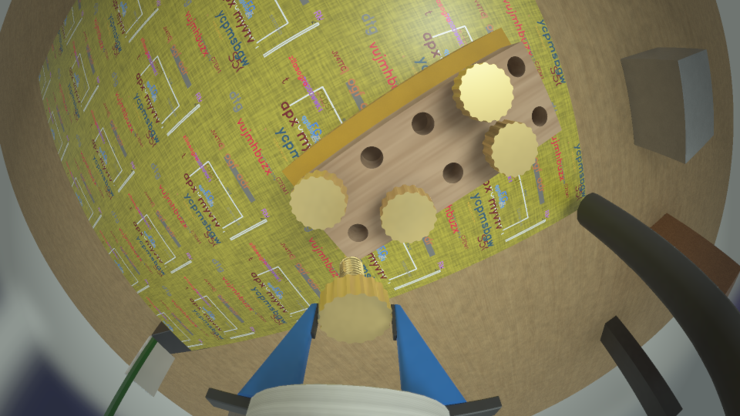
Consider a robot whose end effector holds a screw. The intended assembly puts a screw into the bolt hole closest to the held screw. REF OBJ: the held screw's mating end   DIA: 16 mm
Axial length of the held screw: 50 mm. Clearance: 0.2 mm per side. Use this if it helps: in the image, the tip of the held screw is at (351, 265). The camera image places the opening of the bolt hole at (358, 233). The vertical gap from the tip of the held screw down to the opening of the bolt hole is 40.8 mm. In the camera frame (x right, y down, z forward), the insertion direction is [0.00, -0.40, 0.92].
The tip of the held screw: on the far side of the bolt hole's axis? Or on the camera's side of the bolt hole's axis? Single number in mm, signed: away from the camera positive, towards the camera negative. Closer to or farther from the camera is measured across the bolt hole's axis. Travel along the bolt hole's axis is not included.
3
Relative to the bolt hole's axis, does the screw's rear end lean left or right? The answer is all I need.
Right
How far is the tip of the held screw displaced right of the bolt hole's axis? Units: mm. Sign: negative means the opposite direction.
-3
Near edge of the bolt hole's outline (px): (358, 223)
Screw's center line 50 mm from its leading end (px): (355, 320)
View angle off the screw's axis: 34.9 degrees
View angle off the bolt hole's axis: 28.9 degrees
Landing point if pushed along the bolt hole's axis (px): (354, 235)
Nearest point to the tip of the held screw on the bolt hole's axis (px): (355, 262)
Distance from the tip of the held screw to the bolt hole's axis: 4 mm
